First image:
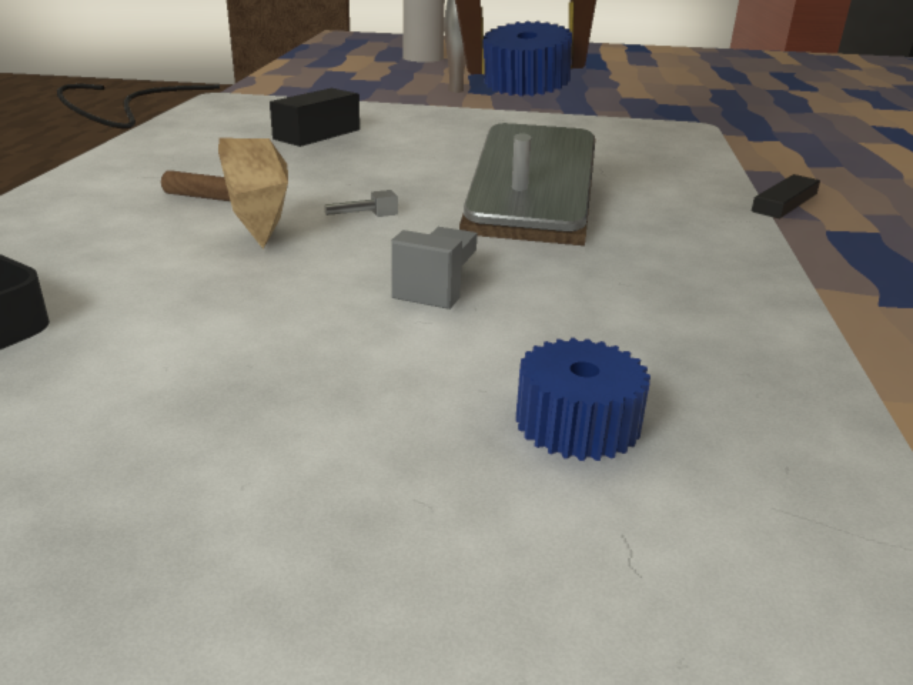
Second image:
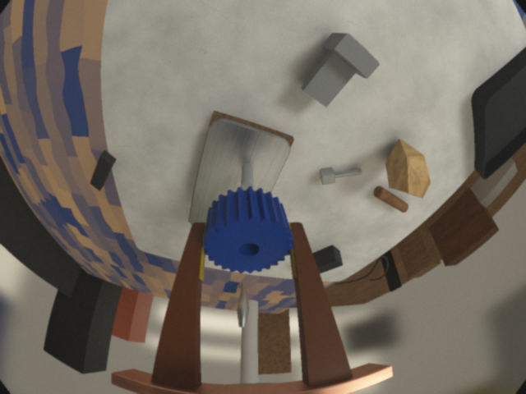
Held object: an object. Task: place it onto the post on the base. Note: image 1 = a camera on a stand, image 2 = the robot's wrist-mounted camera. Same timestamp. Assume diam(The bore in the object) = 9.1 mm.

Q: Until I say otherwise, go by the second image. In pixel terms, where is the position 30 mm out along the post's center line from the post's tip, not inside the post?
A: (247, 221)
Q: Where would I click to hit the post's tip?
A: (247, 188)
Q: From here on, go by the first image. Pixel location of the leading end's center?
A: (527, 79)
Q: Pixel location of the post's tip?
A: (522, 137)
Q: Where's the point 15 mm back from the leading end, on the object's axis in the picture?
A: (527, 46)
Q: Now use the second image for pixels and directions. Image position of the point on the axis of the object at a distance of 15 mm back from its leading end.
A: (248, 241)
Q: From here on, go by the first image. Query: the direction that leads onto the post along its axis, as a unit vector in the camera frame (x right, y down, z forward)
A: [0.01, 0.76, 0.65]
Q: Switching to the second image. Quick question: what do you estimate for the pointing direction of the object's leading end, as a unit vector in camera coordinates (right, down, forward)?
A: [-0.12, -0.60, 0.79]
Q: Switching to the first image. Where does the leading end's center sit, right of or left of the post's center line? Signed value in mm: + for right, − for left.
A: 1
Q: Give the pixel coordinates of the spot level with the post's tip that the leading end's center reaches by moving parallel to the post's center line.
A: (523, 137)
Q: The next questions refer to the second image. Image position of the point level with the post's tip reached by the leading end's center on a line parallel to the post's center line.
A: (246, 187)
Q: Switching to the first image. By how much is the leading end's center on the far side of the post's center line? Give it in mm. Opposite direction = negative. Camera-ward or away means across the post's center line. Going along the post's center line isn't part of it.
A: 0
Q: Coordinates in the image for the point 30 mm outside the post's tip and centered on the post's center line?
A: (526, 76)
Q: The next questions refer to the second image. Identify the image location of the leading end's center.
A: (246, 218)
